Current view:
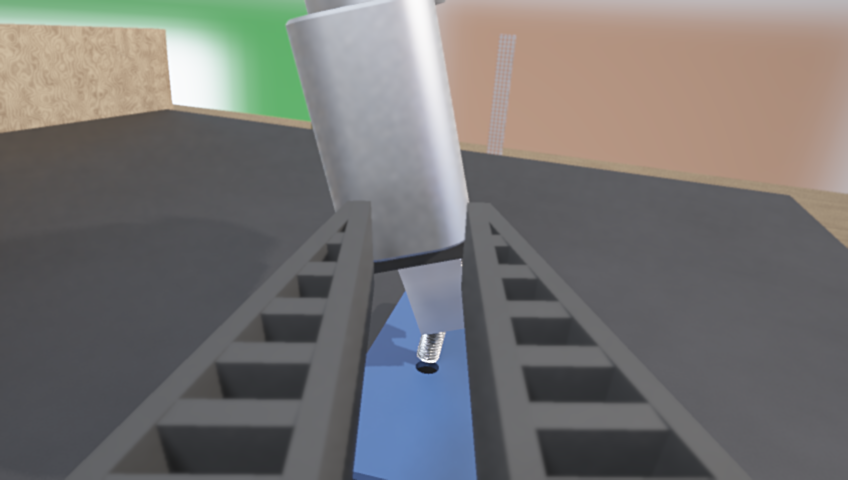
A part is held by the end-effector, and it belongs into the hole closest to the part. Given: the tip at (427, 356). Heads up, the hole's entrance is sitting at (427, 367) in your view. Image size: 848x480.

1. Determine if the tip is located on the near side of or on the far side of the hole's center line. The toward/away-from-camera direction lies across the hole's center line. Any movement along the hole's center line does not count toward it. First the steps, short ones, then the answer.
Tip at (427, 356), hole at (427, 367)
Gap along the axis ≈ 2.2 mm
Pushed straight in, it lands at (426, 361)
Its miss has a component of 5.2 px to the far side
Scale that way ≈ 1.66 px/mm
Offset = 5.2 / 1.66 = 3.1 mm
So: far side

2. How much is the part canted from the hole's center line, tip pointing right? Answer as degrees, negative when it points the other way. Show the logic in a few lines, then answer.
Tip at (427, 356)
10 mm back along its center line: (433, 332)
If it were straight, that would be at (429, 331)
The difference has a component of 4.7 px right
At about 2.9 px/mm, that's 4.7 / 2.9 = 1.6 mm
Its top leans asin(1.6 / 10) = 9° that way, so its tip points left
So: -9
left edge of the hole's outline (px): (415, 366)
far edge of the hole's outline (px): (427, 360)
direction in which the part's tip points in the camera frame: [-0.23, 0.91, 0.36]
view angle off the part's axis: 57°
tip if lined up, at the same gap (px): (427, 361)
